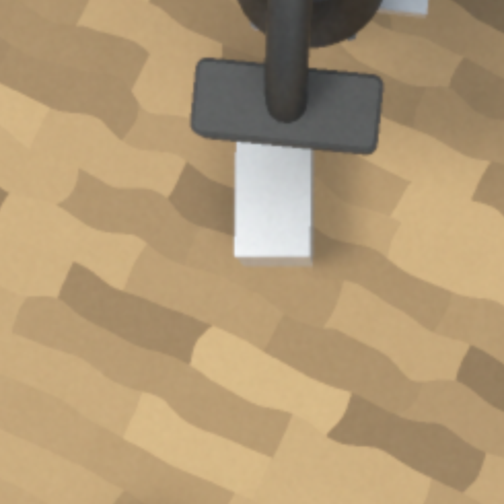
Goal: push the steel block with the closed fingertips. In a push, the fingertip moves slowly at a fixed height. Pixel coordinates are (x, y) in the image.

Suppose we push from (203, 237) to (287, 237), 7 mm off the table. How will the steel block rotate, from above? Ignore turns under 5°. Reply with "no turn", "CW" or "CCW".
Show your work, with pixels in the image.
In the image, it goes mostly right.
The center of mass is at (276, 179). Projected to the push's height, it's at (278, 184).
The push's line passes below the center of mass.
Pushing right, below the center of mass, turns it counterclockwise.
Answer: CCW
